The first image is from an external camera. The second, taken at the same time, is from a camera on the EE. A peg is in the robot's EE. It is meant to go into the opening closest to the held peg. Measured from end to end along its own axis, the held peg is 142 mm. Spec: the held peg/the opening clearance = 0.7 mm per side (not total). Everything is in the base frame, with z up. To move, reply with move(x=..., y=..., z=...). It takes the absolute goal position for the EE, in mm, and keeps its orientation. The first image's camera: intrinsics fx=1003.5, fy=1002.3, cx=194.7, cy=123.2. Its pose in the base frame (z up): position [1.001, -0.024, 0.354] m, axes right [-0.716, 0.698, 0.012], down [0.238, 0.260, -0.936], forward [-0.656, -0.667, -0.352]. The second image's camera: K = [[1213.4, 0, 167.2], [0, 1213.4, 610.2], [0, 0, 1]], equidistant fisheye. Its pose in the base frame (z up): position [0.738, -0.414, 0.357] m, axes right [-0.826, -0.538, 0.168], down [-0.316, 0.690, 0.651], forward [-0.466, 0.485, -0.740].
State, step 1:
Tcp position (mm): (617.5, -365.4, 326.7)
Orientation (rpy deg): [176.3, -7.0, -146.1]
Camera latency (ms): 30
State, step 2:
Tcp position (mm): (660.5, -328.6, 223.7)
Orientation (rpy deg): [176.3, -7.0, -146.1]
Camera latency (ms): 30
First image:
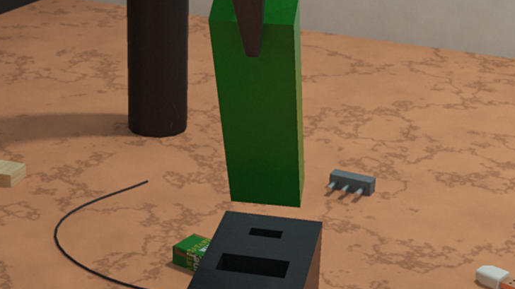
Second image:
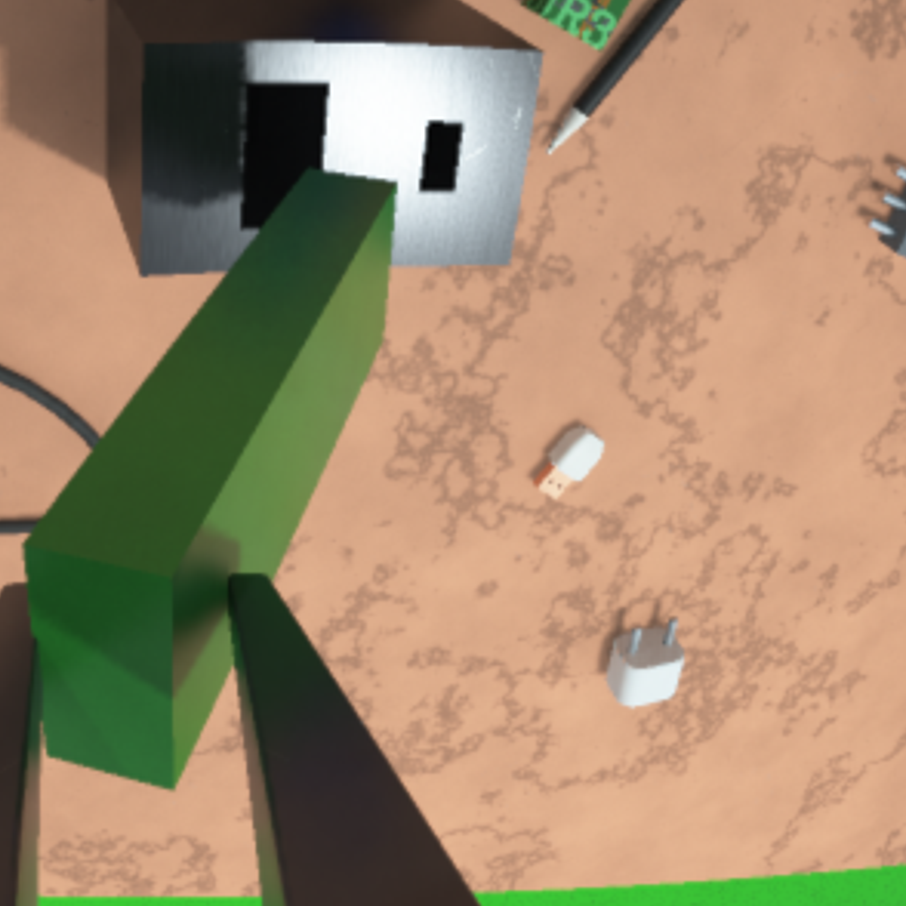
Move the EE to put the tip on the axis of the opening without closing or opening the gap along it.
move(x=666.4, y=-332.6, z=223.7)

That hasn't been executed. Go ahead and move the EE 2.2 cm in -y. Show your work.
Now at (660.5, -328.6, 223.7)
Move by (0.0, -22.0, 0.0)
x: 660.5 + 0.0 = 660.5
y: -328.6 - 22.0 = -350.6
z: 223.7 + 0.0 = 223.7
Final answer: move(x=660.5, y=-350.6, z=223.7)
